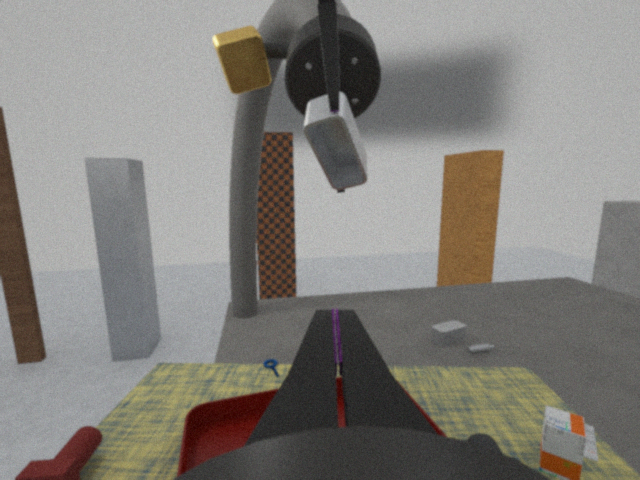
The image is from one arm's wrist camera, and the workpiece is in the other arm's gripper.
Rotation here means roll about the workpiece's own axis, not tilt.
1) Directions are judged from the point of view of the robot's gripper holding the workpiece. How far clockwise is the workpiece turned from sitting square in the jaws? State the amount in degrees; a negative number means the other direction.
16.5
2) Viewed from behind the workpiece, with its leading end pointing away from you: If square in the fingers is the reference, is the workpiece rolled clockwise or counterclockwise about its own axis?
clockwise
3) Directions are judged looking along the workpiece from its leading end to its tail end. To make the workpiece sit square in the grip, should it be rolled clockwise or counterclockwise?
clockwise
